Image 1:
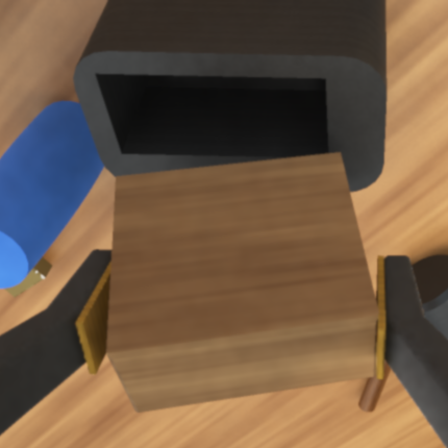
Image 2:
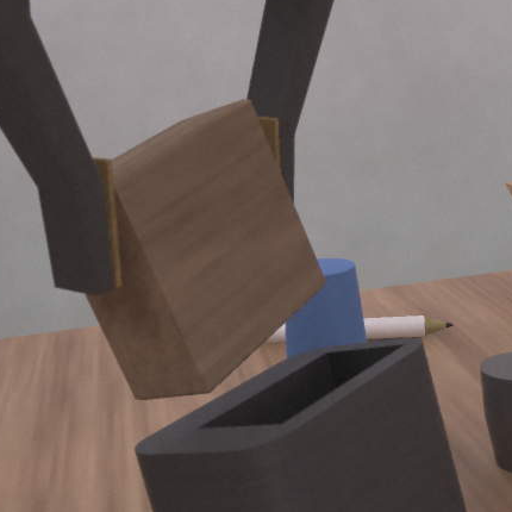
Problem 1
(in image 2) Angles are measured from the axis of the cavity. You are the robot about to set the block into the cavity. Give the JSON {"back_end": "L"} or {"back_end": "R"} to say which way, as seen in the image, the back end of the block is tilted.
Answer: {"back_end": "L"}
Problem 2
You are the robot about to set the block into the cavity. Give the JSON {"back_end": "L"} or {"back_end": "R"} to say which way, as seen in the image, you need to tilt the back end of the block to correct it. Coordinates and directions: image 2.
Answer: {"back_end": "R"}
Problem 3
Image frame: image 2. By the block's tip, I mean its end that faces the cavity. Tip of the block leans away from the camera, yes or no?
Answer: Yes
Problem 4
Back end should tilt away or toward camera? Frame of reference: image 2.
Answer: away
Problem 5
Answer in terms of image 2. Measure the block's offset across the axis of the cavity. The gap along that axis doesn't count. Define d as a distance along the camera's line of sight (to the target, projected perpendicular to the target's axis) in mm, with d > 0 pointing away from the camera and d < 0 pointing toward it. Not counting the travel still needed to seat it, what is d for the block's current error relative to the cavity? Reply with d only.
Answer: 5
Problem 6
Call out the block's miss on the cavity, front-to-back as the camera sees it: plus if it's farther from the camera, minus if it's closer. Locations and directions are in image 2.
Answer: +5 mm
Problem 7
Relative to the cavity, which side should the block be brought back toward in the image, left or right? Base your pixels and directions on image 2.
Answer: Right
